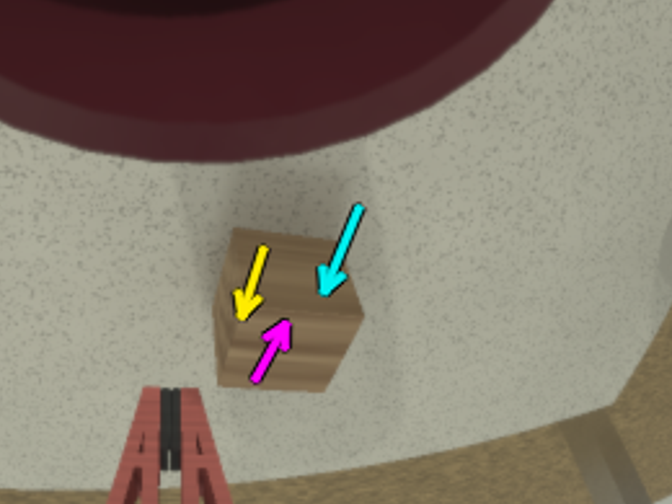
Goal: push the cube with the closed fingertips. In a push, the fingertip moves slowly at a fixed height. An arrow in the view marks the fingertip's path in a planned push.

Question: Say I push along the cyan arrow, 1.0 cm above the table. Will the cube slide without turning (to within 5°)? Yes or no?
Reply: No
